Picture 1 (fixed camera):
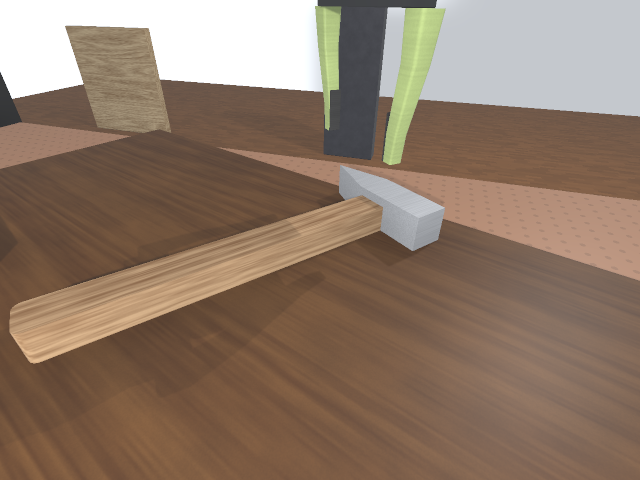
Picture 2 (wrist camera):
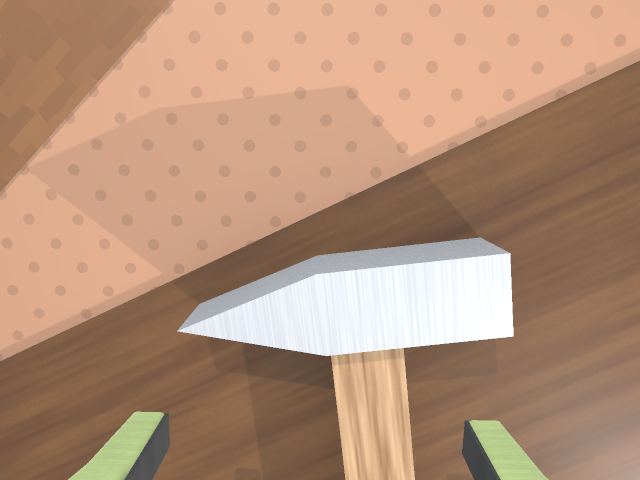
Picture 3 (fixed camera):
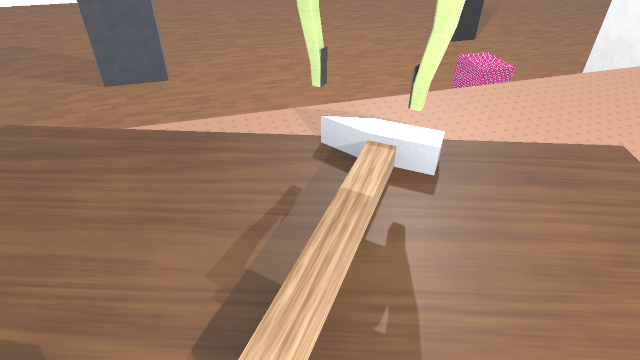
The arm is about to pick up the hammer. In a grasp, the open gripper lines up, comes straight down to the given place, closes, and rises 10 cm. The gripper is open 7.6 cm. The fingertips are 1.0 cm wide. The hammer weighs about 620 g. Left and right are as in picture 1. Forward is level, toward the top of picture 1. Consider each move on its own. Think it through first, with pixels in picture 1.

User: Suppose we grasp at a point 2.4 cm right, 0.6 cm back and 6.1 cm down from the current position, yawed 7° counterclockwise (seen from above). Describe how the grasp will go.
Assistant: Open fingertips: (353, 199) and (414, 237)
Their height above the table: 0.4 cm
Way in: a finger hits the hammer at (424, 208).
Answer: A finger hits the hammer on the way in.

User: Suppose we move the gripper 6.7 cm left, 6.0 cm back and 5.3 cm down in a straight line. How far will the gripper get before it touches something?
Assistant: Path of the gripper's tip: (358, 143) to (265, 242)
Height above the table: 6.5 cm to 1.1 cm
Nothing is in the way.
Answer: All the way

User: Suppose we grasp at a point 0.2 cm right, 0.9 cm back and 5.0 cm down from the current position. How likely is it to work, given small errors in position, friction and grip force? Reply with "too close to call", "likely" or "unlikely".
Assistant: Open fingertips: (335, 188) and (383, 227)
Their height above the table: 1.5 cm
Way in: clear.
The fingers overlap it by 0.6 cm from their tips.
Width at the pads: 2.5 cm
Once gripped, the pads press on it head-on.
Weight: about 620 g
Center of mass: (372, 211), 0.8 cm horizontally from the middle of where it's gripped
The pads can hold that.
Answer: likely
